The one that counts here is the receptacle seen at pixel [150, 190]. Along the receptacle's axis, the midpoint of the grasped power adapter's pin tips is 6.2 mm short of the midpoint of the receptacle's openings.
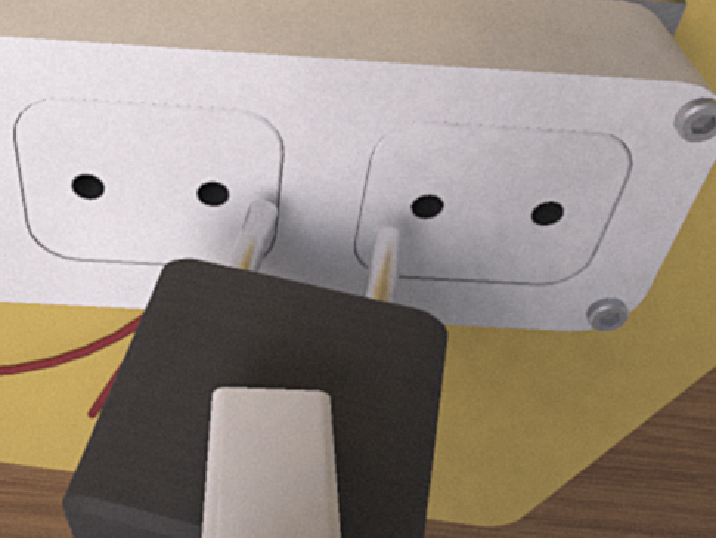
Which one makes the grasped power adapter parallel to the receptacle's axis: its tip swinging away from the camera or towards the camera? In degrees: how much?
Away, 8 degrees

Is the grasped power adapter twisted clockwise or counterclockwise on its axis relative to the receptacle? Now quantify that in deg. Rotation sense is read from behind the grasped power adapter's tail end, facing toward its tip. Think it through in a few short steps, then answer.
Across its tip, its midline runs from x=250, y=204 to x=404, y=237
Matched to the receptacle, that would run from x=250, y=203 to x=404, y=238
So it's rolled about 1° counterclockwise
Final answer: Counterclockwise, 1 degree

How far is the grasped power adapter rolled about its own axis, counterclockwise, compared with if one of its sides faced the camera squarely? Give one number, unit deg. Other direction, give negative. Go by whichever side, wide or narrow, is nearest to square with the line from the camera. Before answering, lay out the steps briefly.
Across its tip, its midline runs from x=250, y=204 to x=404, y=237
Square to the camera, that would run from x=251, y=199 to x=403, y=241
So it's rolled about 5° counterclockwise
Final answer: 5

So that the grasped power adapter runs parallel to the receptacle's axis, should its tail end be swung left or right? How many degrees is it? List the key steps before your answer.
Tip at x=326, y=220
20 mm back along its center line: x=296, y=331
If it were straight, that would be at x=334, y=323
The difference has a component of 35.4 px left
At about 7.67 px/mm, that's 35.4 / 7.67 = 4.6 mm
Its tail end leans asin(4.6 / 20) = 13° that way, so its tip points right
Final answer: Right, 13 degrees

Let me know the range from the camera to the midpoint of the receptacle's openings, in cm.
12.9 cm

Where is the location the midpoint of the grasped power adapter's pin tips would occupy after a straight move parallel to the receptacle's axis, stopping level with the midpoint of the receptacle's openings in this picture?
x=324, y=193
